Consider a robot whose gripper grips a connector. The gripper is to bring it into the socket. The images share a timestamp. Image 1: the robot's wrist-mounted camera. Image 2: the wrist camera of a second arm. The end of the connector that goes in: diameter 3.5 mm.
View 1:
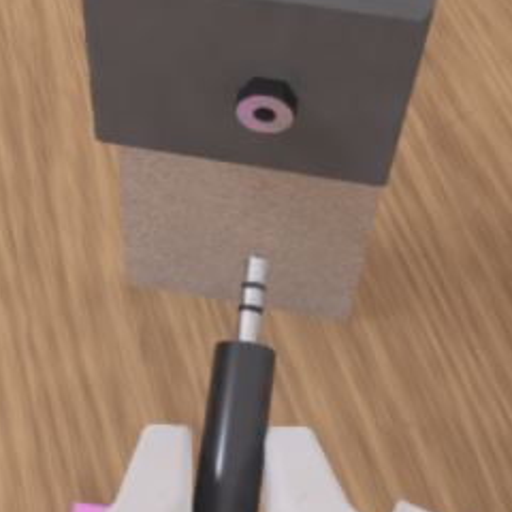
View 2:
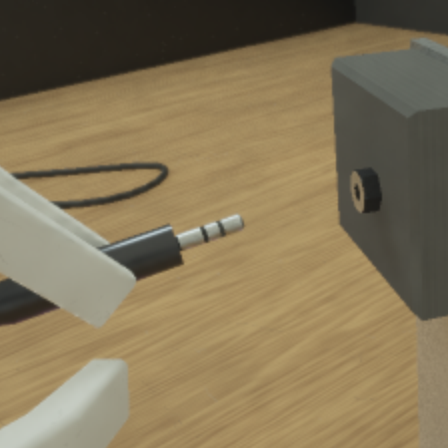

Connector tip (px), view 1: (257, 258)
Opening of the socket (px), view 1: (264, 114)
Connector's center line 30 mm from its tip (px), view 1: (230, 464)
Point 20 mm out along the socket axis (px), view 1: (244, 217)
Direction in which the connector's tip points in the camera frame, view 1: [0.15, -0.89, 0.43]
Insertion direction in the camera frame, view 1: [0.20, -0.80, 0.57]
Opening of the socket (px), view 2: (357, 191)
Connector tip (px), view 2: (242, 221)
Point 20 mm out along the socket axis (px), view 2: (267, 206)
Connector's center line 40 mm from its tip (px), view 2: (46, 289)
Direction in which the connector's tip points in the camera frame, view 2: [0.91, -0.31, 0.27]
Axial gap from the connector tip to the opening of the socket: 2.6 cm
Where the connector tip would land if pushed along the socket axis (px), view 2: (362, 201)
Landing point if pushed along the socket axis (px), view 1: (282, 122)
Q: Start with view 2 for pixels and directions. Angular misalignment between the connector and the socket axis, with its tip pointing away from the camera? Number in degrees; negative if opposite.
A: -1
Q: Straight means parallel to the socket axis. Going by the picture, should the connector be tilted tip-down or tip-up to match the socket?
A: tip-down
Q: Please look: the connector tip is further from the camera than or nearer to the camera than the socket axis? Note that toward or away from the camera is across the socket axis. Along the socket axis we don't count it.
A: Nearer
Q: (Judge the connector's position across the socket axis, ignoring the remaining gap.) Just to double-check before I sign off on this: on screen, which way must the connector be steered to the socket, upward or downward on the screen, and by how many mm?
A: Upward, 2 mm
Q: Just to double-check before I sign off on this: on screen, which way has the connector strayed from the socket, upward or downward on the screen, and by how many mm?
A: Downward, 2 mm
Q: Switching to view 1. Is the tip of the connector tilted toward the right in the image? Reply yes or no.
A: no
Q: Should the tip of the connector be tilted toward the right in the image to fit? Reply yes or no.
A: yes
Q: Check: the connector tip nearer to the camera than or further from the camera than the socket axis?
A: Further
